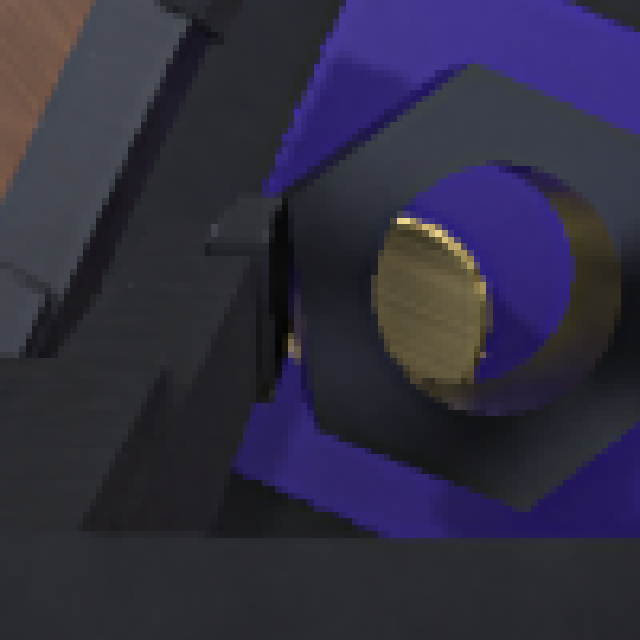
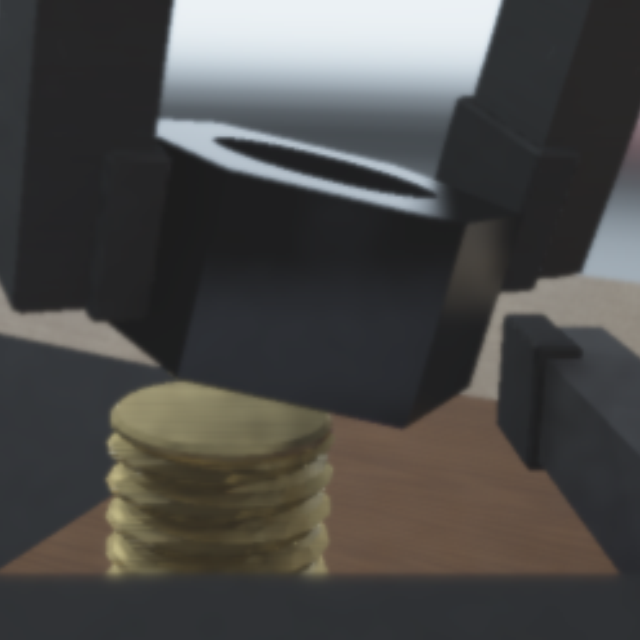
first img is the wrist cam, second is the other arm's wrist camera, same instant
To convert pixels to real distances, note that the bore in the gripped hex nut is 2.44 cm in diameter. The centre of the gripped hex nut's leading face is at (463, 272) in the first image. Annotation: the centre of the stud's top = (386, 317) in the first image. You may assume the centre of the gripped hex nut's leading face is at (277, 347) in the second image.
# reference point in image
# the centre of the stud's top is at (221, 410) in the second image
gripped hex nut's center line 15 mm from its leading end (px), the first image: (489, 285)
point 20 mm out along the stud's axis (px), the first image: (375, 319)
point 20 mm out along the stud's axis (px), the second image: (228, 219)
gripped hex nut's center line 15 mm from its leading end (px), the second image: (311, 215)
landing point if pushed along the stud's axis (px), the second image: (275, 389)
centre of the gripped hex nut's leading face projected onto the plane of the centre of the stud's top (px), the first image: (463, 273)

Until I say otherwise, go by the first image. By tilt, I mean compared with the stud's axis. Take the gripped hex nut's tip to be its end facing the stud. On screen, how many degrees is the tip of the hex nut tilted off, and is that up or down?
6°, up

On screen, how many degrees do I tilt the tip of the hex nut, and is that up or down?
6°, down

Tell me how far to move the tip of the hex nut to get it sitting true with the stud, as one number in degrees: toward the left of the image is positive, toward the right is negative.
-10°

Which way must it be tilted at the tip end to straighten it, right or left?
right

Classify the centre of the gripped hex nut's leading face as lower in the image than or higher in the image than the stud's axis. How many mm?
higher, 5.0 mm

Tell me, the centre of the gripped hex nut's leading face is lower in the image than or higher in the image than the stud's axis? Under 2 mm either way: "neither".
higher

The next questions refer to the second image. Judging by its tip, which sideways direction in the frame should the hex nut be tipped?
Right

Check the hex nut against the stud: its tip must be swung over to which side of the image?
Right
